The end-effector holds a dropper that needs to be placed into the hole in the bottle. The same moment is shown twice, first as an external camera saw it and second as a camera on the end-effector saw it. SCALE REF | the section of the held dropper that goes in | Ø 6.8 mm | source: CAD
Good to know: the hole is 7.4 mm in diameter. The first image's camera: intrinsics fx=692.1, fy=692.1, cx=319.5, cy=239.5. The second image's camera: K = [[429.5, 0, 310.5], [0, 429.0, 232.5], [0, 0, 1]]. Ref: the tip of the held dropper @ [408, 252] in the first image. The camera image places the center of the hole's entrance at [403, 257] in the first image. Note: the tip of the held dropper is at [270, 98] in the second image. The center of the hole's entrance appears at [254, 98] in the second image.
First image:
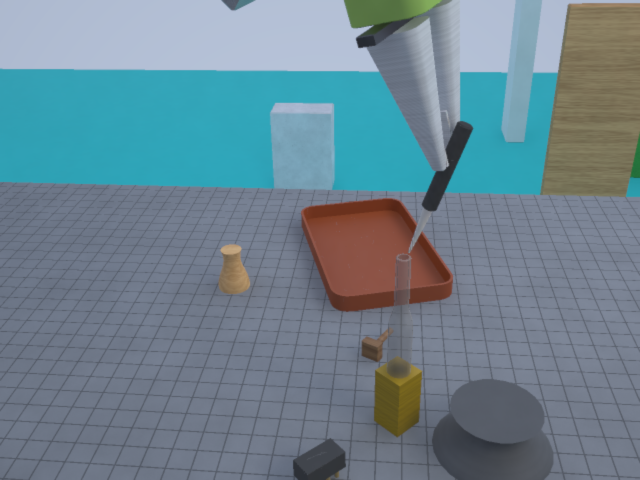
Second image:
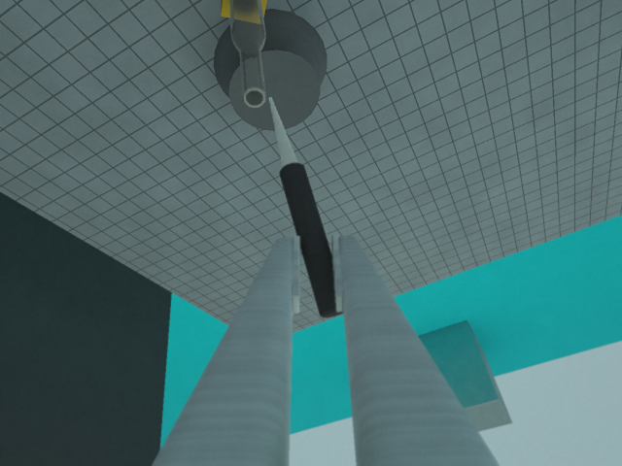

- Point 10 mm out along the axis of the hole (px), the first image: [404, 244]
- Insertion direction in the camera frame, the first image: [0.02, 0.88, 0.48]
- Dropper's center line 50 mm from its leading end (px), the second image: [300, 198]
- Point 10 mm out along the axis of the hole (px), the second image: [255, 112]
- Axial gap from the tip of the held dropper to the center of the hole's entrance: 0.4 mm
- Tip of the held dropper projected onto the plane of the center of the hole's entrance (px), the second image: [270, 97]
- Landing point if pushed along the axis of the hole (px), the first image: [408, 253]
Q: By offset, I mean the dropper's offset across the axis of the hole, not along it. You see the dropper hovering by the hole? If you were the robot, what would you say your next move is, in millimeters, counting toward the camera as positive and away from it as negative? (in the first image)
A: +6.0 mm
